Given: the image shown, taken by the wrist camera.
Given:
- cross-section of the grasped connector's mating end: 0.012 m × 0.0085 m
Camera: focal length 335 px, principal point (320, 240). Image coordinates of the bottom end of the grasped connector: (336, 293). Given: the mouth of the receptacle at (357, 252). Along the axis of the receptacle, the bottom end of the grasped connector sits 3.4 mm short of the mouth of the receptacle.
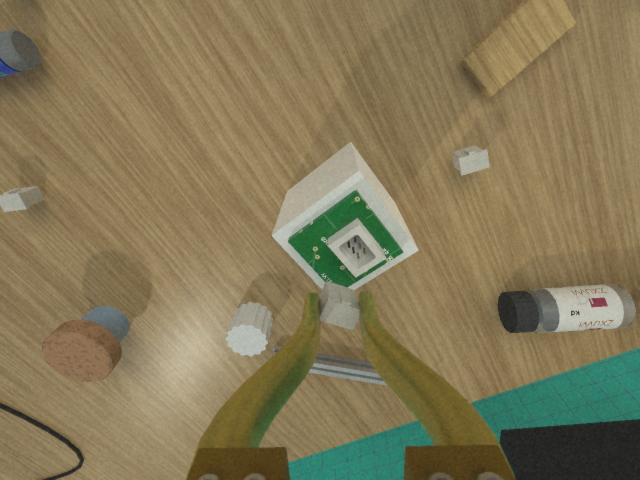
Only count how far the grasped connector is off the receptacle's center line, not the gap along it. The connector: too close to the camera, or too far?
Too far
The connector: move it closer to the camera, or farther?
Closer
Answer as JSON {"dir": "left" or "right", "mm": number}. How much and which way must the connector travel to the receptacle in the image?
{"dir": "right", "mm": 9}
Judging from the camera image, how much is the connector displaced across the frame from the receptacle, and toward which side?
9 mm toward the left
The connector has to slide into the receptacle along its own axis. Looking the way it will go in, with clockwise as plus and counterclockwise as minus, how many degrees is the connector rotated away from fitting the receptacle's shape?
-30°
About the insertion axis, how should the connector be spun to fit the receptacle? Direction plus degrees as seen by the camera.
CW 30°
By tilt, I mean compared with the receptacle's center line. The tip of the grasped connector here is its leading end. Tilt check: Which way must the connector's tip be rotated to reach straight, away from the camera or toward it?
The tip must be rotated 3° toward the camera.
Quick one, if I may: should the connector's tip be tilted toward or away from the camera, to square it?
Toward
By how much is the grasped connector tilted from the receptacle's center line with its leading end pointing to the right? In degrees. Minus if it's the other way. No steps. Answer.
-6
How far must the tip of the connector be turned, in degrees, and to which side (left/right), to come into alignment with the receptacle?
6 degrees, right
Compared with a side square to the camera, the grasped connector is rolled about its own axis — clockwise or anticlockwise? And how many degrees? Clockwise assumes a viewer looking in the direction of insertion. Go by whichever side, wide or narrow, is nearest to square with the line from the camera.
33° clockwise
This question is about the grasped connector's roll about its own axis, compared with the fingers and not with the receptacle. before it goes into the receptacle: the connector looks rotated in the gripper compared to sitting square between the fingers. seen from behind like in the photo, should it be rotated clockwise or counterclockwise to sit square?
counterclockwise
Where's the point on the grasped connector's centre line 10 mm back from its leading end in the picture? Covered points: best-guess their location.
(339, 308)
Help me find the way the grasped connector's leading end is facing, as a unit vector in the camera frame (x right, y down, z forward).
[-0.07, -0.39, 0.92]
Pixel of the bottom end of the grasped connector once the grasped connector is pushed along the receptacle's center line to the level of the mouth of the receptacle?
(335, 288)
